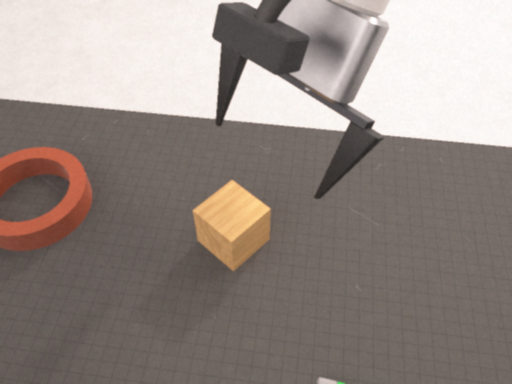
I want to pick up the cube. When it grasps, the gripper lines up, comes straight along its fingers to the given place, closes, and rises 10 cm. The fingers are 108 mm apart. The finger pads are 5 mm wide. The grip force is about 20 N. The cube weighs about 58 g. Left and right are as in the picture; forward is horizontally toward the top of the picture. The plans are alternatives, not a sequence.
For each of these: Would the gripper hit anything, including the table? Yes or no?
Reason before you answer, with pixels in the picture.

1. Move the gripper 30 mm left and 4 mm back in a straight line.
Path of the gripper's tip: [264, 159] to [227, 163]
Height above the table: 82 mm to 82 mm
Nothing is in the way.
Answer: No

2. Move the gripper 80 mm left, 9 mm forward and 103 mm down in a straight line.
Path of the gripper's tip: [264, 159] to [181, 224]
Height above the table: 82 mm to -22 mm
After 71 mm, a finger hits the cube at [256, 233].
Answer: Yes

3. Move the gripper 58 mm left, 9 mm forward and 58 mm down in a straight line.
Path of the gripper's tip: [264, 159] to [200, 195]
Height above the table: 82 mm to 24 mm
After 60 mm, a finger hits the cube at [258, 222].
Answer: Yes

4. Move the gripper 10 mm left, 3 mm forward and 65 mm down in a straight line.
Path of the gripper's tip: [264, 159] to [252, 205]
Height above the table: 82 mm to 16 mm
Nothing is in the way.
Answer: No

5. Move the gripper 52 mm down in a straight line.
Path of the gripper's tip: [264, 159] to [263, 198]
Height above the table: 82 mm to 30 mm
Nothing is in the way.
Answer: No
